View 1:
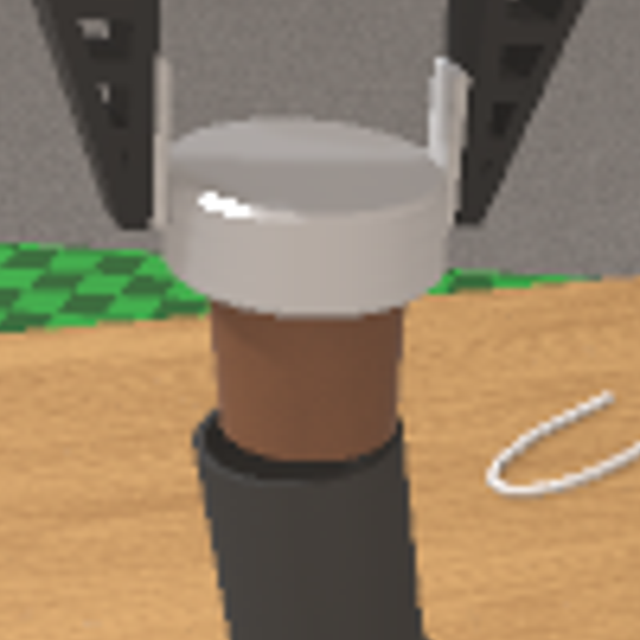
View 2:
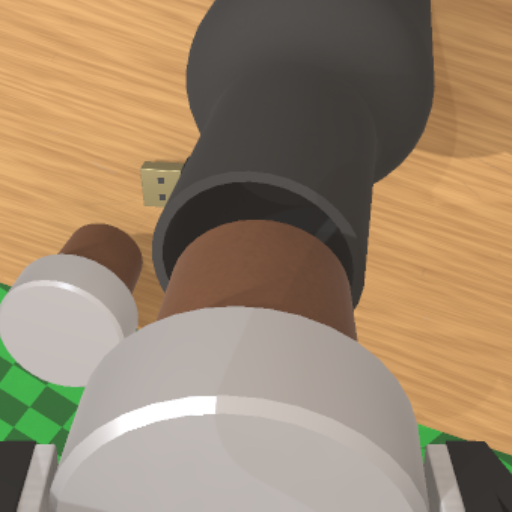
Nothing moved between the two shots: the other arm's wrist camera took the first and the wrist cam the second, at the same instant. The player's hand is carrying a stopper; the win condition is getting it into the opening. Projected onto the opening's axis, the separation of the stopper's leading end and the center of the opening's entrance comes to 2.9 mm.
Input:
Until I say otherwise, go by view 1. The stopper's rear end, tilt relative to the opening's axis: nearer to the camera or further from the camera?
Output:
further
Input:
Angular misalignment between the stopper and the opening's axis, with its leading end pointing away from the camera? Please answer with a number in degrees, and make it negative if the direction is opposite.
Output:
-2
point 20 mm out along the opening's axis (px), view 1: [280, 301]
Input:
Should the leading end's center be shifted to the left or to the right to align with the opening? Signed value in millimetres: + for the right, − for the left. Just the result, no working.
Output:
-1.6
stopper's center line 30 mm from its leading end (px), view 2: [241, 490]
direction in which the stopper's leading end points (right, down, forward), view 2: [0.08, -0.43, 0.90]
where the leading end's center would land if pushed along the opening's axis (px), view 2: [263, 282]
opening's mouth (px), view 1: [298, 431]
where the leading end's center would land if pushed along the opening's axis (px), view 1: [312, 438]
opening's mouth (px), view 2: [256, 265]
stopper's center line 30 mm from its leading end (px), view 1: [306, 212]
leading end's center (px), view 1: [309, 420]
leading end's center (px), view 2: [259, 295]
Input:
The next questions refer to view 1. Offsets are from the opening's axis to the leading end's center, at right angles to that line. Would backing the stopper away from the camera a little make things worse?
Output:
No
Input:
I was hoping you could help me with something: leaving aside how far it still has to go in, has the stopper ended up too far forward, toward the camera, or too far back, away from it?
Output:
forward
